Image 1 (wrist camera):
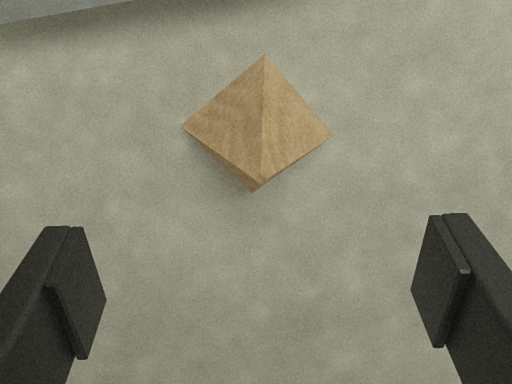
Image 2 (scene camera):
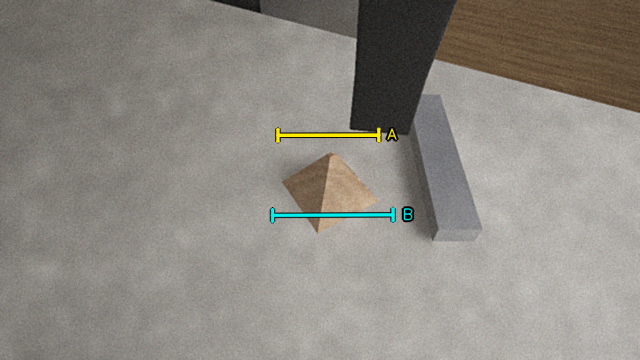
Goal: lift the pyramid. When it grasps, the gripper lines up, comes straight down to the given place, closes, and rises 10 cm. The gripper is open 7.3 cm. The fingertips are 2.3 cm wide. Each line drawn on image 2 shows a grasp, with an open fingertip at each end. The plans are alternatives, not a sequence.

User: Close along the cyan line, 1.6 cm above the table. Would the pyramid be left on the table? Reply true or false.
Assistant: true

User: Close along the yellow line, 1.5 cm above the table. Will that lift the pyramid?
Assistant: No
